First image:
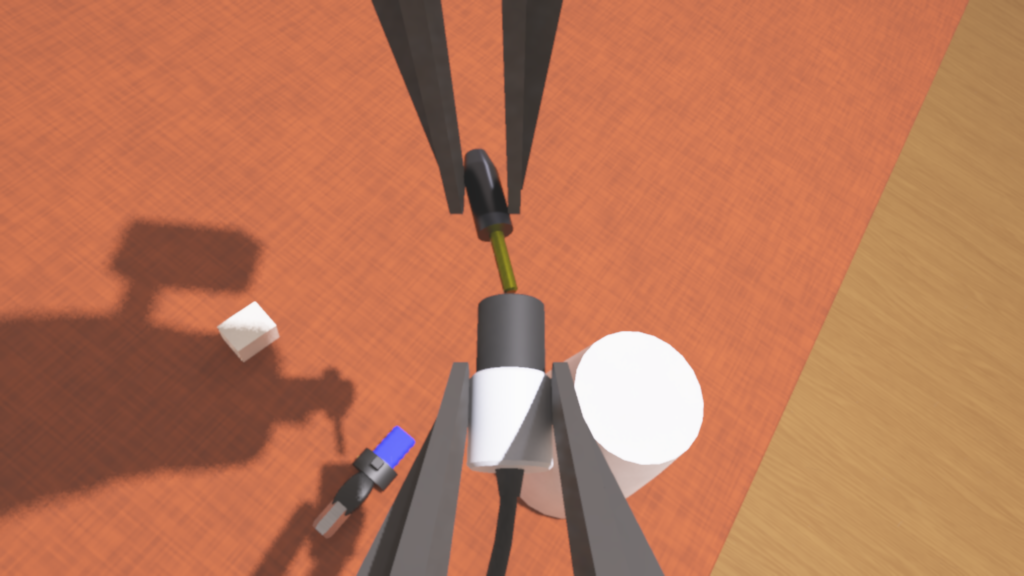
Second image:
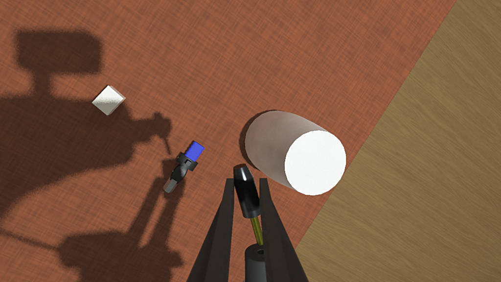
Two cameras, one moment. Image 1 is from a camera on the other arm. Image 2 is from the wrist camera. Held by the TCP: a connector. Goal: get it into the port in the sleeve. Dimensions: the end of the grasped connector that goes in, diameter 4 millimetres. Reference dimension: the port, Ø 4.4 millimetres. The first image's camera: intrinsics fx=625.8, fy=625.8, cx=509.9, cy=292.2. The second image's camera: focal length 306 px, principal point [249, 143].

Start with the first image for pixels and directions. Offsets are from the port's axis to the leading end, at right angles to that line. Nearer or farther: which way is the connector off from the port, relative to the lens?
Farther
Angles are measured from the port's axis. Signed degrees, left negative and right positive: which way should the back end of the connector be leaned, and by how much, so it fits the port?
+14.0°
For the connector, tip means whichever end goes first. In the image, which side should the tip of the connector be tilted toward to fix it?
Left
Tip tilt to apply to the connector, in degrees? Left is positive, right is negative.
+14.0°
